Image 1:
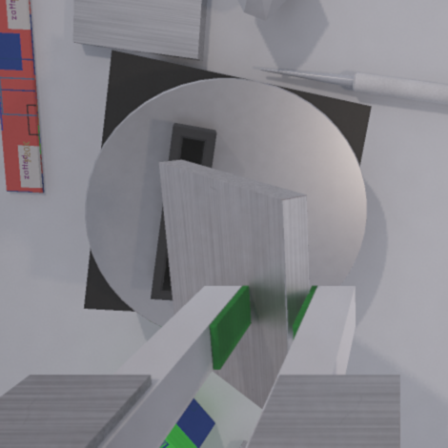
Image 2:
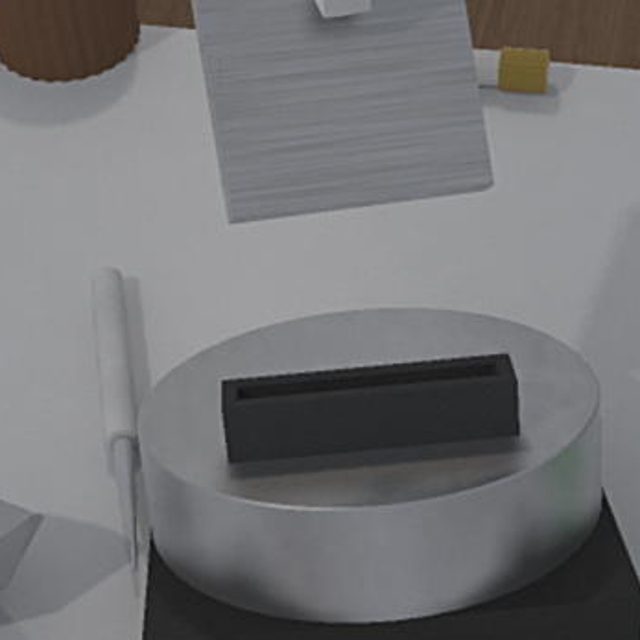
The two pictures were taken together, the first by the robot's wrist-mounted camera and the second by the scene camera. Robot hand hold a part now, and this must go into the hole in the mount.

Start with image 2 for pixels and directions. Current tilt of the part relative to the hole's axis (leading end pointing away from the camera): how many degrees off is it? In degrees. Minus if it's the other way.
-27

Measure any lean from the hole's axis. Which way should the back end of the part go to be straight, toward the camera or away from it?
Toward the camera, by 27°.

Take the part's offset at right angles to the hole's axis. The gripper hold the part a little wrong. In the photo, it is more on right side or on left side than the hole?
Right side

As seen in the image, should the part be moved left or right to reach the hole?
Left

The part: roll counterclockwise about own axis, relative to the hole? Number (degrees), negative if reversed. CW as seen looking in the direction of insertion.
12
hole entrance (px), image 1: (183, 217)
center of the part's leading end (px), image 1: (179, 254)
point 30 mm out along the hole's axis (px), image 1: (180, 239)
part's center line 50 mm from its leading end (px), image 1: (276, 306)
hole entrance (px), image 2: (367, 379)
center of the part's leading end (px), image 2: (362, 205)
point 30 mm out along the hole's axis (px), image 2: (357, 250)
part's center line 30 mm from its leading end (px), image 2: (339, 62)
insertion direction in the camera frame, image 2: [0.07, 0.88, 0.47]
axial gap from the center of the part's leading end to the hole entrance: 40 mm
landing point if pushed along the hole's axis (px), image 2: (376, 378)
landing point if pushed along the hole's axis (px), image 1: (182, 222)
